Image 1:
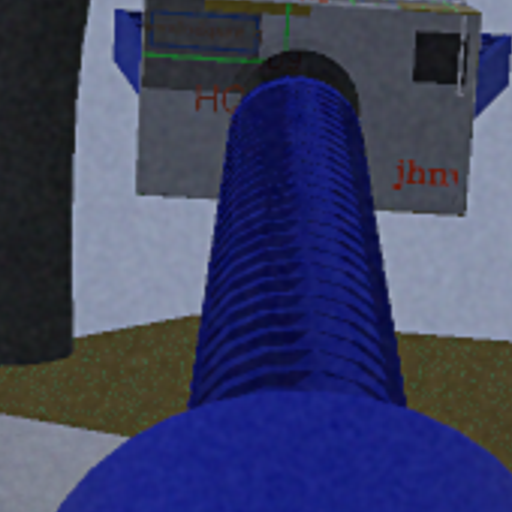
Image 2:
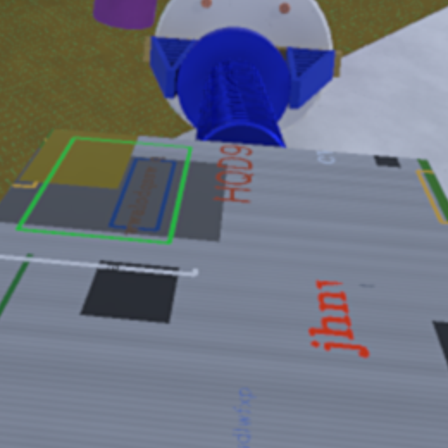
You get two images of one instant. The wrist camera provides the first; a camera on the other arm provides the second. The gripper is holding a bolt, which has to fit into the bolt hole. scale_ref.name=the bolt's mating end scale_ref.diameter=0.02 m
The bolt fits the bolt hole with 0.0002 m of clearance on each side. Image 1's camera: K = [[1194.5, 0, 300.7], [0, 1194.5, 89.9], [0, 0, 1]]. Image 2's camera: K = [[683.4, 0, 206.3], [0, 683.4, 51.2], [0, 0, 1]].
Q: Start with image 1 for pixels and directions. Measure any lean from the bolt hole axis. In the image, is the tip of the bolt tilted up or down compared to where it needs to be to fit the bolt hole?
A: up
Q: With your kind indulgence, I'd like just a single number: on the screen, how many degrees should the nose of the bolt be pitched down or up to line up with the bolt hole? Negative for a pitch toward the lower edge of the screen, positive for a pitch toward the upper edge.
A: -10.9°
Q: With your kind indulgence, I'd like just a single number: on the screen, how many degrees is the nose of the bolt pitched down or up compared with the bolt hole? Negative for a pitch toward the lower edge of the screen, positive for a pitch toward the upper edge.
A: +10.9°
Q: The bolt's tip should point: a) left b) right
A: b
